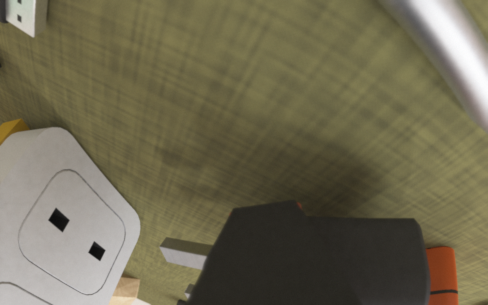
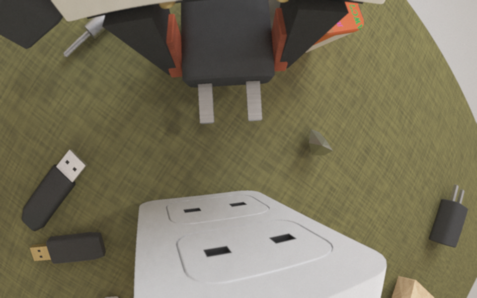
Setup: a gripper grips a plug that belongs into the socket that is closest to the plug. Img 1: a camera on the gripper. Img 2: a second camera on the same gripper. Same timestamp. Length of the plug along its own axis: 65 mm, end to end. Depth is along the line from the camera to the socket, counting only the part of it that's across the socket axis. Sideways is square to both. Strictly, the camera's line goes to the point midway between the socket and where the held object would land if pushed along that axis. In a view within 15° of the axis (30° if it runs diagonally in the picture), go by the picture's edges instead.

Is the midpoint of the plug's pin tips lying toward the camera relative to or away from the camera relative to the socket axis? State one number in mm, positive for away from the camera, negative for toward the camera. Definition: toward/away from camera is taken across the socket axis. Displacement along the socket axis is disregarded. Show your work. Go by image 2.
Image 2: tip at (231, 122), socket at (215, 207)
Image 1: tip at (177, 273), socket at (79, 237)
Let g be the gap along the axis, d the offset away from image 2's camera, and s the offset to the right in image 2
s ≈ 9.4 mm
In image 2 it looks 38.2 mm out along the axis: 0.96 g + 0.29 d - 0.01 s = 38.2
In image 1 it looks 1.8 mm across the axis (down is positive): -0.86 d + 0.52 s = 1.8
Solving: g = 38.8 mm, d = 3.6 mm
Answer: 3.6

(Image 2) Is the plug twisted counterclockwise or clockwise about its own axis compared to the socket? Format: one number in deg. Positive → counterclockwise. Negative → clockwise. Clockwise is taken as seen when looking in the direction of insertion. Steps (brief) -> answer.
Across its tip, its midline runs from (200, 124) to (261, 120)
Matched to the socket, that would run from (201, 123) to (259, 120)
So it's rolled about 18° clockwise
Answer: -18

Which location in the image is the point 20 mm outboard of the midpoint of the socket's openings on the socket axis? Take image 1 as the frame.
(114, 249)

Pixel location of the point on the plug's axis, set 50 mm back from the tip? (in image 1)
(348, 299)

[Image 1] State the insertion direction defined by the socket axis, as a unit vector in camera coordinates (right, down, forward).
[-0.93, -0.01, 0.36]

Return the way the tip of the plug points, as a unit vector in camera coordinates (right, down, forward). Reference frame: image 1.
[-0.93, 0.00, 0.36]

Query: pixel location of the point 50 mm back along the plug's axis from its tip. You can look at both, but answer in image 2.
(225, 19)

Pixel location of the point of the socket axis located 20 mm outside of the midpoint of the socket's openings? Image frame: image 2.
(212, 164)

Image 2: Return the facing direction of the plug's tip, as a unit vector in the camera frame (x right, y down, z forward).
[0.06, 0.99, 0.09]

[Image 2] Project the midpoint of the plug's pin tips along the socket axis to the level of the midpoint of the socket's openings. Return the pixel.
(235, 204)

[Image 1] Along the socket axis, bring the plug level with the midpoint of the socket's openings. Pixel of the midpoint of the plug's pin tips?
(96, 248)
